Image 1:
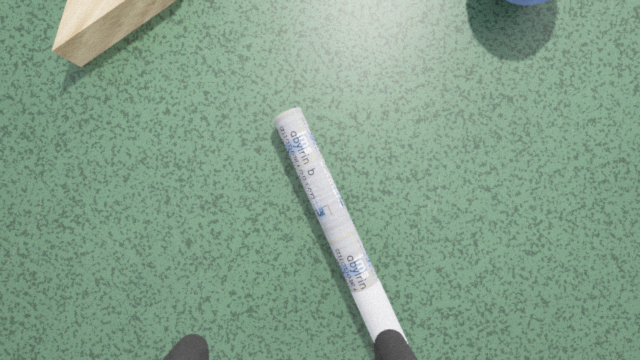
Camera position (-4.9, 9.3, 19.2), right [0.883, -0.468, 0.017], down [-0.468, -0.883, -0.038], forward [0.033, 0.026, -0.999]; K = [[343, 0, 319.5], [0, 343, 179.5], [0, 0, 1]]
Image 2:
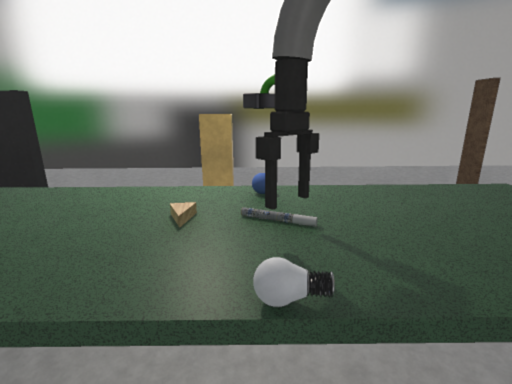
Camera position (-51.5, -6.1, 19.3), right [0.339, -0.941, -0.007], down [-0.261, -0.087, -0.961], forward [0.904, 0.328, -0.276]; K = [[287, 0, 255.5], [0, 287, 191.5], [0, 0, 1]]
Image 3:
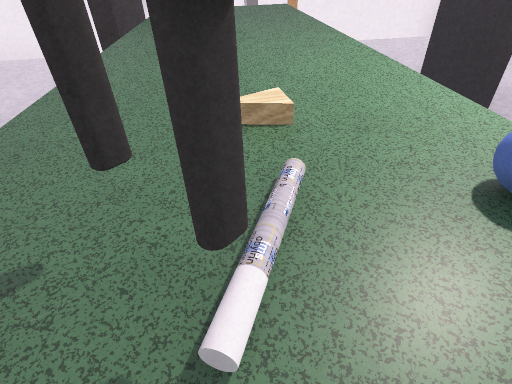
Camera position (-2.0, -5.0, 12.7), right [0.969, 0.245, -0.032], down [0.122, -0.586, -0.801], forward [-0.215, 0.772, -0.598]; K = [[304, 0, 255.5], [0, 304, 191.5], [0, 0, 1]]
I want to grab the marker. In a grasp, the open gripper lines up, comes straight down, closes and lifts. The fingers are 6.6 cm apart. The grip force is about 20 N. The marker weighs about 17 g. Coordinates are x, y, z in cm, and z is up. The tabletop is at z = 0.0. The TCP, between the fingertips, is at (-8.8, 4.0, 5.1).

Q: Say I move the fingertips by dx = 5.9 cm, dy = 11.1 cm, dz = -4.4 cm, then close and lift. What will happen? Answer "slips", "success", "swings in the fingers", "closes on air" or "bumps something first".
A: closes on air
